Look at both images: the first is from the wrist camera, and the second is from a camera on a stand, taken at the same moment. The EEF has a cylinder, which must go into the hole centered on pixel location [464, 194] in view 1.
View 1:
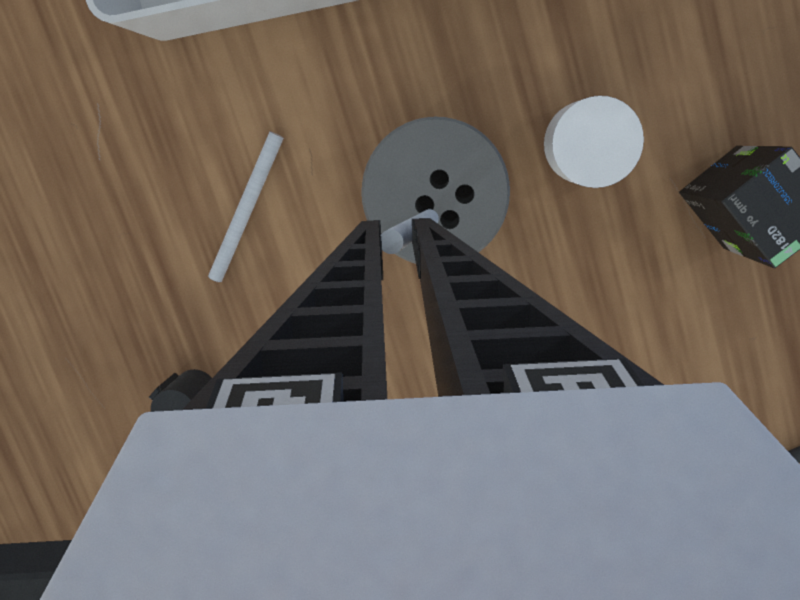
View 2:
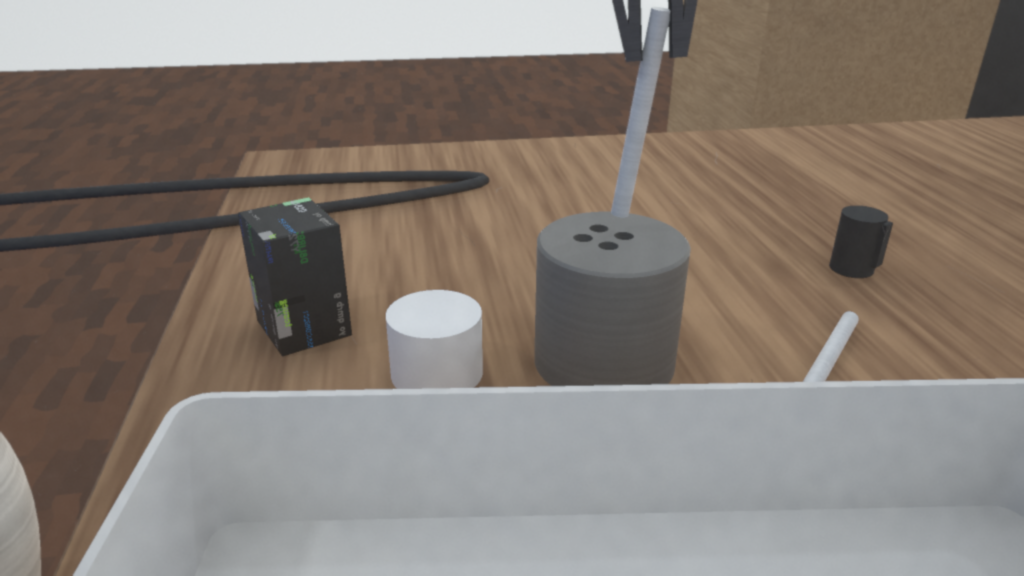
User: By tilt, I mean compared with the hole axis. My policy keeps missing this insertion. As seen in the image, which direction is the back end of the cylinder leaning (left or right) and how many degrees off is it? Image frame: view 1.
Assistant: Left, 6 degrees
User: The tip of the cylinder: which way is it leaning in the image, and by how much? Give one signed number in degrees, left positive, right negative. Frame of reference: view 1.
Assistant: -6°
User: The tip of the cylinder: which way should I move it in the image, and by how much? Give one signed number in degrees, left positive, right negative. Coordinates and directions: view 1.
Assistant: 6°
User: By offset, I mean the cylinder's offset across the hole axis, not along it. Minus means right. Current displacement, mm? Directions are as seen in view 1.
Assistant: 12.8 mm
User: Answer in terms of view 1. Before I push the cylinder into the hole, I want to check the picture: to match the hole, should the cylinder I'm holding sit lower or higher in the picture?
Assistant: higher
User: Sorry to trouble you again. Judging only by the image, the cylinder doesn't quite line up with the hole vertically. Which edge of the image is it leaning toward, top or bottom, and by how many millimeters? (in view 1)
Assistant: Bottom, 8.4 mm
